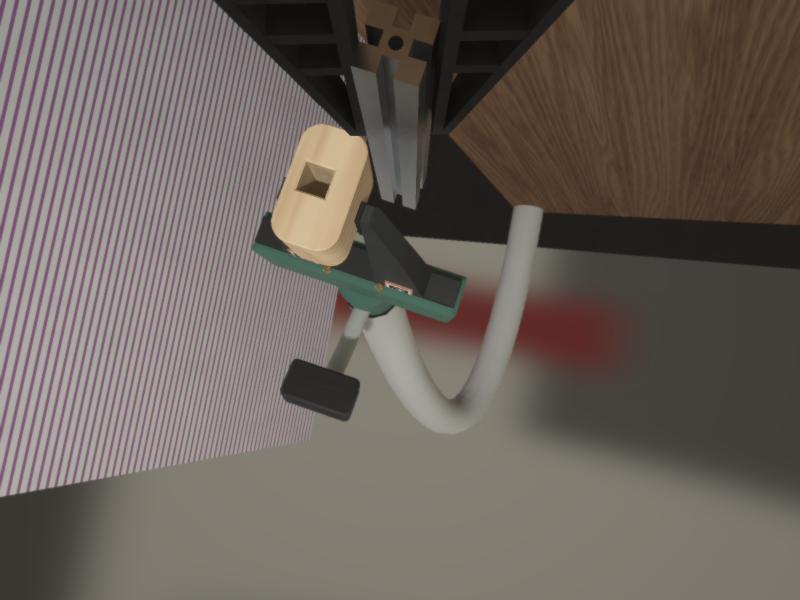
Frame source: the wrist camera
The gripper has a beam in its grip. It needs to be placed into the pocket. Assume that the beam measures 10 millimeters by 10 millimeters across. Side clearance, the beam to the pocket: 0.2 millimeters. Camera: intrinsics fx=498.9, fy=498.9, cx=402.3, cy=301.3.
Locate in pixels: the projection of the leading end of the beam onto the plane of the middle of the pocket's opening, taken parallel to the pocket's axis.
(404, 214)
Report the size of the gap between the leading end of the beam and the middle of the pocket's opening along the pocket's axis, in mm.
27.0
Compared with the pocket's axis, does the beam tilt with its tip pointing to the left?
No
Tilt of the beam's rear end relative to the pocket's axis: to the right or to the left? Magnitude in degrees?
2 degrees left
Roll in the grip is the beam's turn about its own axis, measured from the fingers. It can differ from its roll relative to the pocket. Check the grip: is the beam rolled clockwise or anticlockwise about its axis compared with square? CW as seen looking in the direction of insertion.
Clockwise
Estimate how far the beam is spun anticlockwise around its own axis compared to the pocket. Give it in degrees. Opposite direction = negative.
0
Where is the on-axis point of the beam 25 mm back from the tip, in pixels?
(402, 157)
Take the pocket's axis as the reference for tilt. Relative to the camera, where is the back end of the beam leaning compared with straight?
Toward the camera
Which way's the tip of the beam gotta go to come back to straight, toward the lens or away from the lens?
Toward
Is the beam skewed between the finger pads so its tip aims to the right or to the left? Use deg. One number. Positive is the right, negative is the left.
1
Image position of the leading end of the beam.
(403, 187)
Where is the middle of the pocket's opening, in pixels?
(315, 179)
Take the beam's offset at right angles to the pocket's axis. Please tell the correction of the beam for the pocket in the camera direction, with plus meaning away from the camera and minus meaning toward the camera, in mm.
+20.3 mm
